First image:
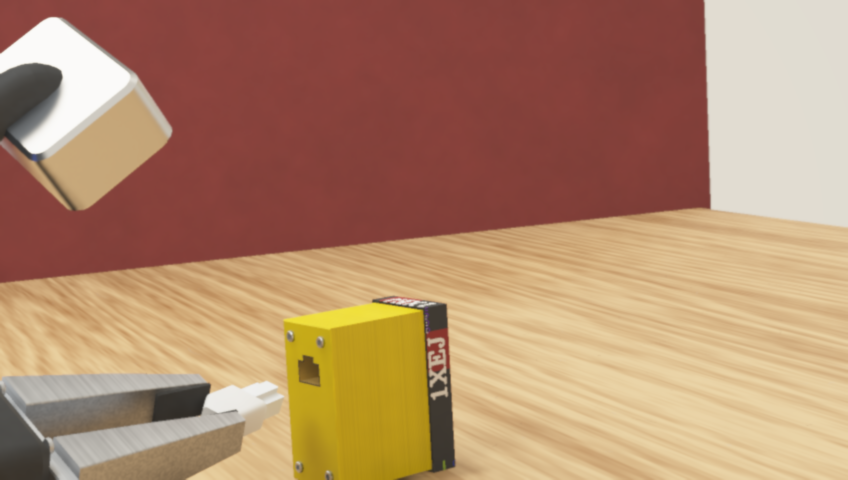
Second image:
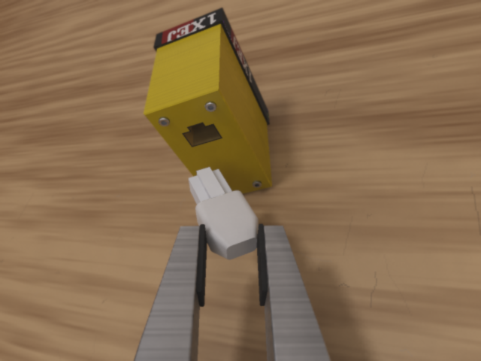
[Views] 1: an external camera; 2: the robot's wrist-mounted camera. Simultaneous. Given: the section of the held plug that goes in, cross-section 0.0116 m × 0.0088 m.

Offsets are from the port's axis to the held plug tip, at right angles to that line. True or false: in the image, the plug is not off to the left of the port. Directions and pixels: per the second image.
True

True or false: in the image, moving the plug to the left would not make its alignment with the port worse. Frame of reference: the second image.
True

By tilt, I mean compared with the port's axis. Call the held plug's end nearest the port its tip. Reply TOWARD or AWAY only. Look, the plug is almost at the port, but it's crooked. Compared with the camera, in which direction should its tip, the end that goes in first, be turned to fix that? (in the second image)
TOWARD

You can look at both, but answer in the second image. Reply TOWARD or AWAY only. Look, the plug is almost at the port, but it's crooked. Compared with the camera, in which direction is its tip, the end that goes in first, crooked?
AWAY

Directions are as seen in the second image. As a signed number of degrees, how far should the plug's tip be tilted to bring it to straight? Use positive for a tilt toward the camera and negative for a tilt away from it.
+12°

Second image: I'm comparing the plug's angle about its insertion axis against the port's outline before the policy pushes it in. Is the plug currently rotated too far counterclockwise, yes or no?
No.

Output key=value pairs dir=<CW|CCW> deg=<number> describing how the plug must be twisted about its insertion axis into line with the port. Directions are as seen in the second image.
dir=CCW deg=22

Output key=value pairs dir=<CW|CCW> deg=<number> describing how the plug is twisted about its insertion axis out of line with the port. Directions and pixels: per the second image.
dir=CW deg=22

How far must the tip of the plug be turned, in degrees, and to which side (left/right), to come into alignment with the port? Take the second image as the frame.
22 degrees, right

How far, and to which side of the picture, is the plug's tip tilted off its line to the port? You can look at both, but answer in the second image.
22° to the left

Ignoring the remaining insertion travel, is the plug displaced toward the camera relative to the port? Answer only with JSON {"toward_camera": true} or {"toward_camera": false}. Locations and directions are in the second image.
{"toward_camera": false}

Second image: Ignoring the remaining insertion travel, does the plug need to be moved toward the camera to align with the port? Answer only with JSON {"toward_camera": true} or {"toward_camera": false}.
{"toward_camera": true}
